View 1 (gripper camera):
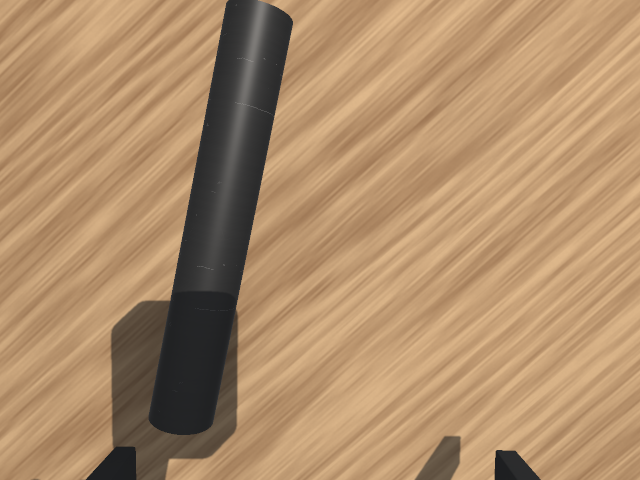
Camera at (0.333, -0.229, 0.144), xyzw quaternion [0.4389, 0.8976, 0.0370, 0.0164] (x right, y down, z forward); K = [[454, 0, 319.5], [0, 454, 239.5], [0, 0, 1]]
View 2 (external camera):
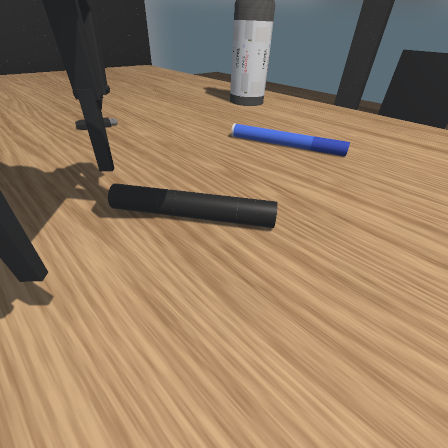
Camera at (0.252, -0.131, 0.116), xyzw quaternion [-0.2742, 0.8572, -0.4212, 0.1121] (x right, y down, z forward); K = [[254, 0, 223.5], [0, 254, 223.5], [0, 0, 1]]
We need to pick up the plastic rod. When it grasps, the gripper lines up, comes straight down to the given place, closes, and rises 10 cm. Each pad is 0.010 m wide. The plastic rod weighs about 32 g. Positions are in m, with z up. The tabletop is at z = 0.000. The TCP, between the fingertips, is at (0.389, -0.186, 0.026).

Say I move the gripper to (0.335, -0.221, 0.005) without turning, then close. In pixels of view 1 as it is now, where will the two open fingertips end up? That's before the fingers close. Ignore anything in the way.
(177, 221) and (494, 225)

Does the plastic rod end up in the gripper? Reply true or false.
true

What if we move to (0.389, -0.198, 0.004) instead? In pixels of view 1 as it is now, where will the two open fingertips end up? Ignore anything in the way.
(135, 402) and (440, 405)

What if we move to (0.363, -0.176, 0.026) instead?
(226, 413) and (587, 416)

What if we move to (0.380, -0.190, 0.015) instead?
(160, 410) and (489, 413)

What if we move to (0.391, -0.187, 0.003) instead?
(162, 424) and (463, 427)

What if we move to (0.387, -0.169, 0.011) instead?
(207, 464) and (524, 467)
